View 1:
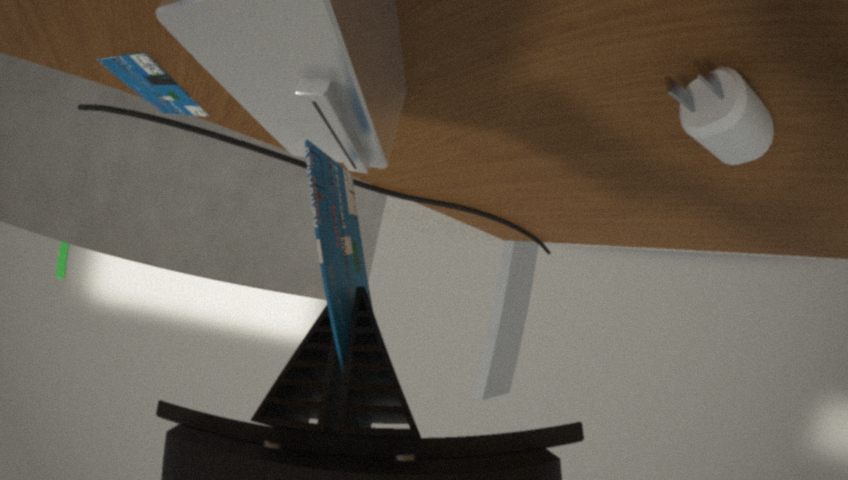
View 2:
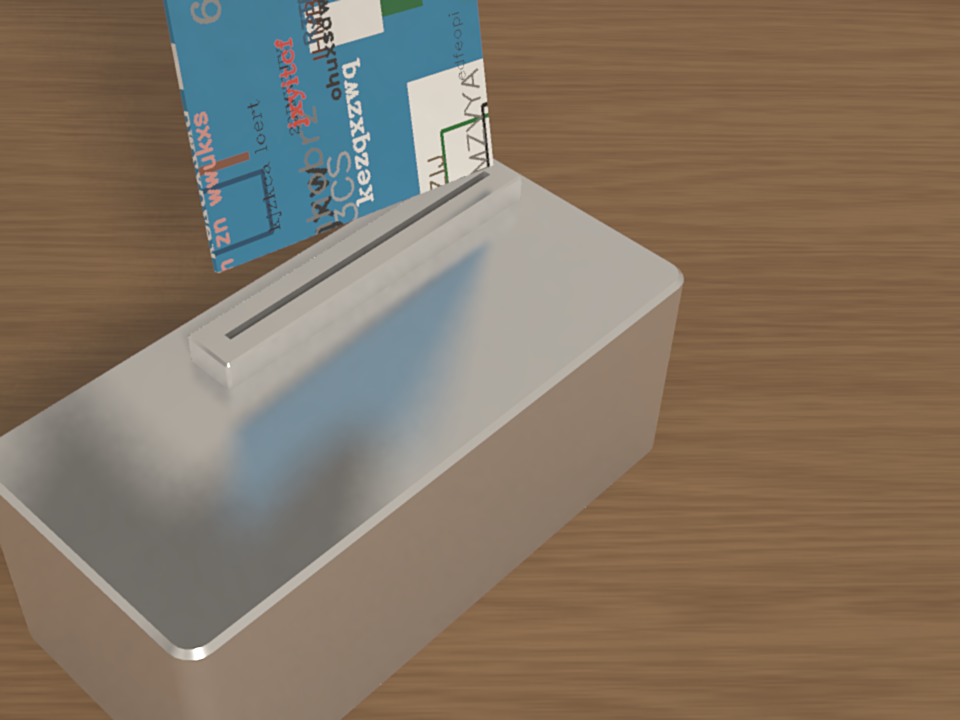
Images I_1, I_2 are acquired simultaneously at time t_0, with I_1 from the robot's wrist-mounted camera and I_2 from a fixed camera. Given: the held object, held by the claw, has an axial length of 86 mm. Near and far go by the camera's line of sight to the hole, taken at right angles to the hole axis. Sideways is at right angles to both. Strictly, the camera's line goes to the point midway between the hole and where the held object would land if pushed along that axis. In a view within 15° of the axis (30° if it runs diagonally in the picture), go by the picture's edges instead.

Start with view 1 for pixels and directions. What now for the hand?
Tilt the held object's rear end 22° left, pivoting on its tip. Then push it straight in.
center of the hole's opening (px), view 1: (339, 142)
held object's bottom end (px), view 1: (333, 160)
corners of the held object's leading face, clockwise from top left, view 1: (306, 141), (309, 140), (351, 173), (349, 173)
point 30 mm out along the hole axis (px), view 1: (316, 228)
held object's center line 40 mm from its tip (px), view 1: (350, 280)
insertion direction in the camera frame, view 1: [0.19, -0.97, 0.13]
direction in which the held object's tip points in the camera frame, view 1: [-0.15, -0.99, -0.03]
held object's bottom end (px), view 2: (364, 215)
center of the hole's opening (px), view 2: (366, 249)
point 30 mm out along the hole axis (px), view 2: (361, 82)
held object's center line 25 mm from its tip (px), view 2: (341, 47)
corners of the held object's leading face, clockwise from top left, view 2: (222, 269), (483, 167), (487, 168), (226, 270)
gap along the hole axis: 6.8 mm
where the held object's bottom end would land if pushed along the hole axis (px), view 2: (365, 249)
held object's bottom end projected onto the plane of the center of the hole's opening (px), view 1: (339, 142)

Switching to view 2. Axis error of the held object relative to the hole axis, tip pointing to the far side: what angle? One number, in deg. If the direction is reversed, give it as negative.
-21
